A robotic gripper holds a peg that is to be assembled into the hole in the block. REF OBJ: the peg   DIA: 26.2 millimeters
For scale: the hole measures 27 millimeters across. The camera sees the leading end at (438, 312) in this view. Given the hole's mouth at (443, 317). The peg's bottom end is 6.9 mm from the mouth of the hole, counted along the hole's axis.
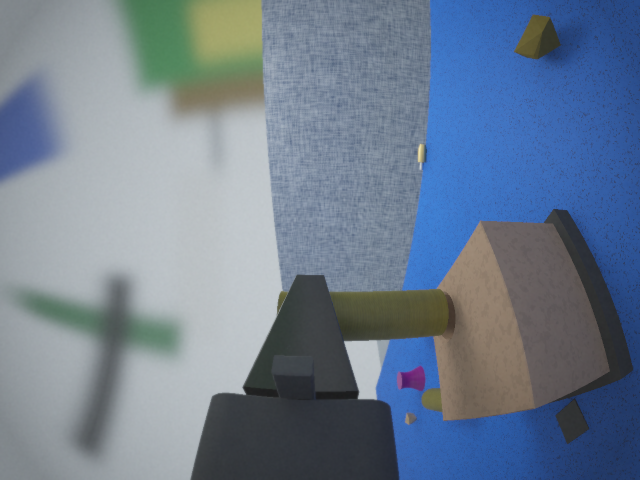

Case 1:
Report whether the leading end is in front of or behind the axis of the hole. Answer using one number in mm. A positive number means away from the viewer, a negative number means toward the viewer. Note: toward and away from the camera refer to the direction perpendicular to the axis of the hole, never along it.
-7.8
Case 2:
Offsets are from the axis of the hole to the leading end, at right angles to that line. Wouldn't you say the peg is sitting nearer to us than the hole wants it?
Yes
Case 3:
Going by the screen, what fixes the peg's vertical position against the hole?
Bring it lower
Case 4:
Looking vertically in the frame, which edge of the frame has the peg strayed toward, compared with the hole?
The top edge
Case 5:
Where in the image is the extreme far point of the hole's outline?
(435, 317)
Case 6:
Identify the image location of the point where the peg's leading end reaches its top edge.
(437, 288)
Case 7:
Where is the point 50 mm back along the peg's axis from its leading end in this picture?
(349, 316)
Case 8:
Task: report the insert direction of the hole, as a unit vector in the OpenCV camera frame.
[1.00, 0.00, -0.03]
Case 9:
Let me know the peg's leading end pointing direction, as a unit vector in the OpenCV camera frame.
[1.00, 0.00, -0.03]
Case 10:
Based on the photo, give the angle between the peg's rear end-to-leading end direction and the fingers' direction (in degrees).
90.0°
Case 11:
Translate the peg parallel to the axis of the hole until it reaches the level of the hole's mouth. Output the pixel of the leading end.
(449, 311)
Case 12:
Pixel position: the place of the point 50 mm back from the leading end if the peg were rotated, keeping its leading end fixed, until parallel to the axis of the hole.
(349, 316)
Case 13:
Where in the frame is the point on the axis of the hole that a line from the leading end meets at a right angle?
(433, 318)
